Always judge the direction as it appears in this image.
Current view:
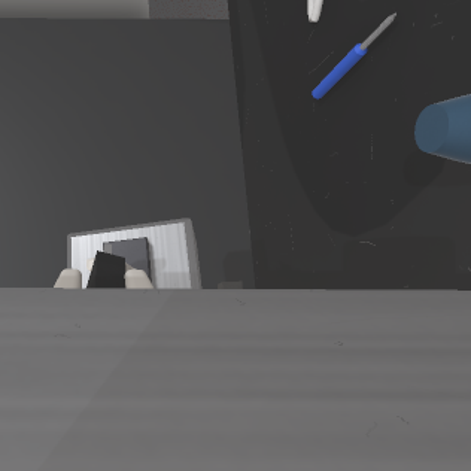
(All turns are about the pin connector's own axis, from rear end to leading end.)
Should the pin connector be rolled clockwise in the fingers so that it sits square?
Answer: No
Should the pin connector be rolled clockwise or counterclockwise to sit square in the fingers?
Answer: Counterclockwise
